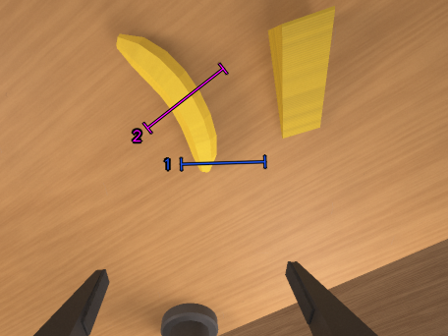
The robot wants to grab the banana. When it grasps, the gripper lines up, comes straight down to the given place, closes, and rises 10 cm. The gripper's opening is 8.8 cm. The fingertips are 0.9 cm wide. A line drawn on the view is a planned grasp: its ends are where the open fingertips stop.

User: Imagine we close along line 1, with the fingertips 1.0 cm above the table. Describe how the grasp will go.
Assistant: It slips out of the fingers as they lift.
